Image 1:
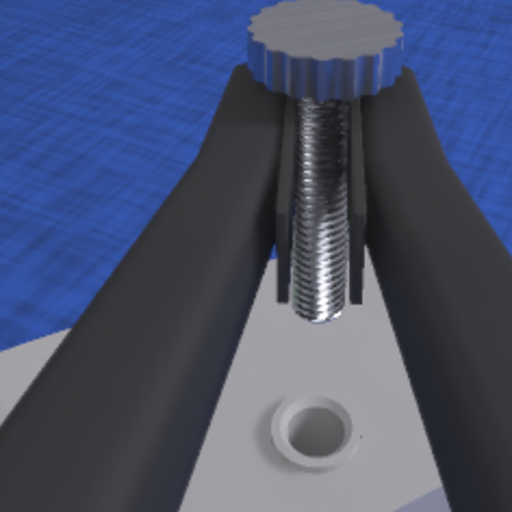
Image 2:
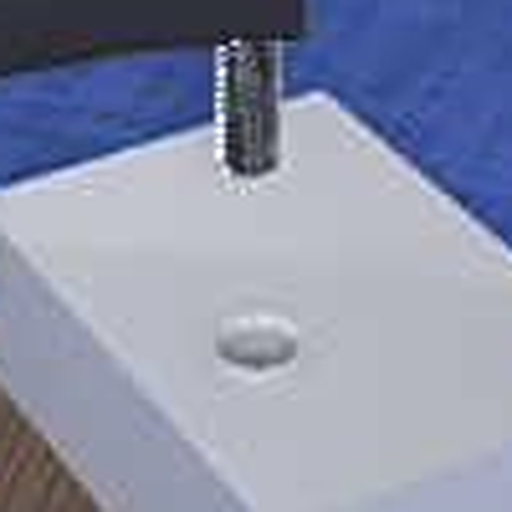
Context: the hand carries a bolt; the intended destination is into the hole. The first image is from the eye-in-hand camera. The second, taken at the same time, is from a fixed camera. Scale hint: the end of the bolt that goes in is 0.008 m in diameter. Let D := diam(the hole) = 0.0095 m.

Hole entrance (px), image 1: (316, 426)
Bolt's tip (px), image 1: (318, 304)
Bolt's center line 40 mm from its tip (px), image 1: (324, 59)
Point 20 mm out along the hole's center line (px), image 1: (317, 336)
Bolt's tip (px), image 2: (247, 162)
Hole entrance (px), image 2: (258, 340)
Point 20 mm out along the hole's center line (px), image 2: (257, 213)
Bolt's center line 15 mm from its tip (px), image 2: (249, 59)
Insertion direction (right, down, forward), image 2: [0.09, 0.82, 0.57]
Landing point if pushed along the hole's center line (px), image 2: (248, 340)
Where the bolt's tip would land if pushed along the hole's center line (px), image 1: (315, 433)
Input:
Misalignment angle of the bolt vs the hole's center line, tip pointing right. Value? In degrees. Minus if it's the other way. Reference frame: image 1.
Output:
0
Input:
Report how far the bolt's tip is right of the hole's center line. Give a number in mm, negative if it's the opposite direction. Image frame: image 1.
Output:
-0.1
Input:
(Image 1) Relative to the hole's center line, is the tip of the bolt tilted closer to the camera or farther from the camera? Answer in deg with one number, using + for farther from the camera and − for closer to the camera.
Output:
-1
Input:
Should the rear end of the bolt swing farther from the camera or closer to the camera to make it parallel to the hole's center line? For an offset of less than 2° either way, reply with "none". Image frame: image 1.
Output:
none
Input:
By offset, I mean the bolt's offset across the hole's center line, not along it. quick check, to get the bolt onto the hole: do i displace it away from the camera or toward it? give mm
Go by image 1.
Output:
away from the camera, 1.3 mm
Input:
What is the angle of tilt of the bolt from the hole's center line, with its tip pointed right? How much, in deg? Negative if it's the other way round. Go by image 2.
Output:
-1
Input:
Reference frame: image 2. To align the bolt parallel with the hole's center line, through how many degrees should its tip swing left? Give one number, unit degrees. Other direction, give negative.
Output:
-1
